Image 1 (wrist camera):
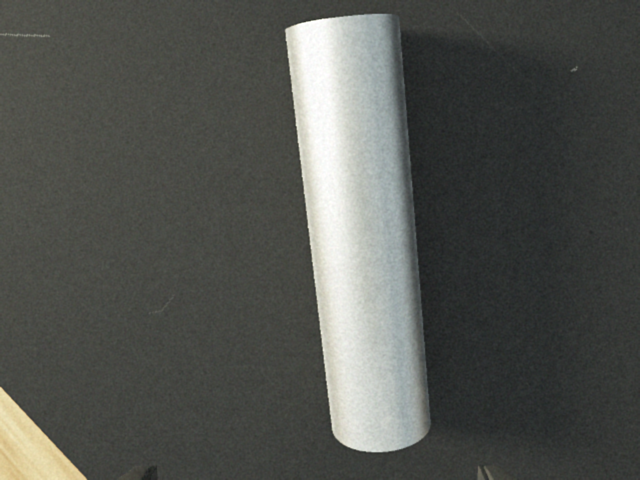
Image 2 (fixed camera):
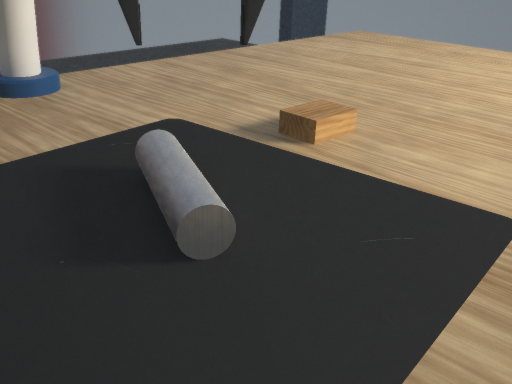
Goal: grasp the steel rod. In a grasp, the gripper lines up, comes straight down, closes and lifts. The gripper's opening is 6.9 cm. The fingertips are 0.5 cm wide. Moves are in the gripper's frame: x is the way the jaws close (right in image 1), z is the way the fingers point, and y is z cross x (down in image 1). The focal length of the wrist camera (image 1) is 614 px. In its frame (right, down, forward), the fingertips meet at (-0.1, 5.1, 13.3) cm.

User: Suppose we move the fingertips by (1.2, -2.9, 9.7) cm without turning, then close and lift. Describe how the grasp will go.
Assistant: It's held firmly, and lifts cleanly.

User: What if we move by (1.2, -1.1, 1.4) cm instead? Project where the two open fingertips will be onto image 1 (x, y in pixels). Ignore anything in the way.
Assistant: (220, 398) and (514, 398)

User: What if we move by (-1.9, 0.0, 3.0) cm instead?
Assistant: (112, 407) and (374, 407)
